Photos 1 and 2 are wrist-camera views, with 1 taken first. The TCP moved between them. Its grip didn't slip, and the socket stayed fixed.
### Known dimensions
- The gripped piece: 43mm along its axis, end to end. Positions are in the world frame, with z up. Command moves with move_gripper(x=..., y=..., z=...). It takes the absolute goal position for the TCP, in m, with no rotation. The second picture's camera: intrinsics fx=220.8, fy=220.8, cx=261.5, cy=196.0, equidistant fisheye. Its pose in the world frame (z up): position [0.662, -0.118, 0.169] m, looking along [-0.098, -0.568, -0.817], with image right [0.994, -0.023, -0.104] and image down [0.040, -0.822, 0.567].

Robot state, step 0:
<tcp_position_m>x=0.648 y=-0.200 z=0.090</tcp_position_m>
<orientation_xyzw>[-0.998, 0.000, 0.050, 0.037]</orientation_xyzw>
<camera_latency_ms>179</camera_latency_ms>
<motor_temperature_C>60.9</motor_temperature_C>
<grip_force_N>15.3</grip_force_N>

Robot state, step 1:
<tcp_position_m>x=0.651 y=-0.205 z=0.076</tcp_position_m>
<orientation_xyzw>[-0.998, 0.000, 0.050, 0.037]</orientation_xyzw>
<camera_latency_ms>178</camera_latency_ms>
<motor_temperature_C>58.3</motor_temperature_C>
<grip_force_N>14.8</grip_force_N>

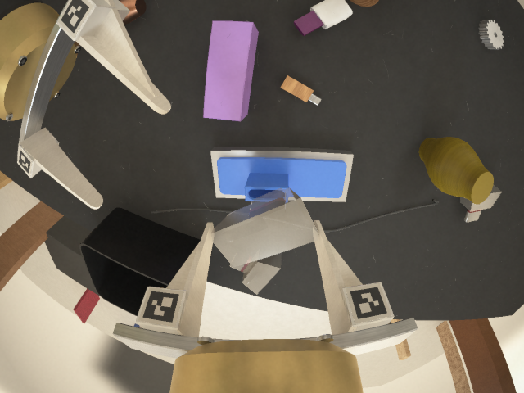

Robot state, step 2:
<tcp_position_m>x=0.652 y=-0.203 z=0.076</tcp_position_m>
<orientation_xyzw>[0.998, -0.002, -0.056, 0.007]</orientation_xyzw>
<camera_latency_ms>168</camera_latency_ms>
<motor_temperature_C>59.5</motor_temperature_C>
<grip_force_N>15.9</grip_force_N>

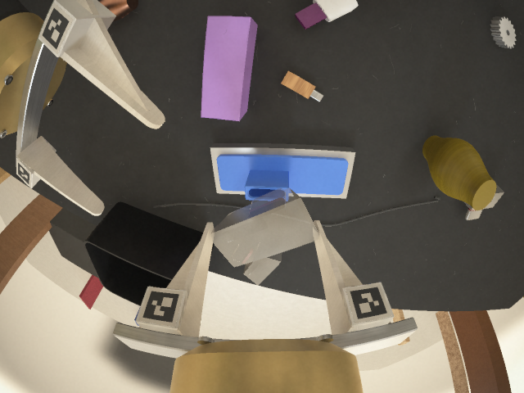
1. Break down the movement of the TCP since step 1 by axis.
x=0.001 y=0.002 z=0.000
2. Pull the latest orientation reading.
[0.998, -0.002, -0.056, 0.007]
